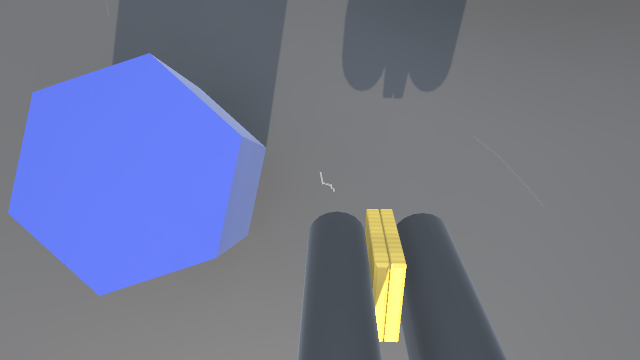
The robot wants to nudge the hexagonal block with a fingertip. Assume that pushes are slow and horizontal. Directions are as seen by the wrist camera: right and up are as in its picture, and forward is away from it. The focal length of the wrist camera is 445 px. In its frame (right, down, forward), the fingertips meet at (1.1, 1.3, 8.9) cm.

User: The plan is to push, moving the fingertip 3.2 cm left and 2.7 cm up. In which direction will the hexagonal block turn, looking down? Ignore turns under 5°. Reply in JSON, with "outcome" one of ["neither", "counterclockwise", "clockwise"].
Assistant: {"outcome": "counterclockwise"}

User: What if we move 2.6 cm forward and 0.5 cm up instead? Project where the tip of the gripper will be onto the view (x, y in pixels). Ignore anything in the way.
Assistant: (365, 211)
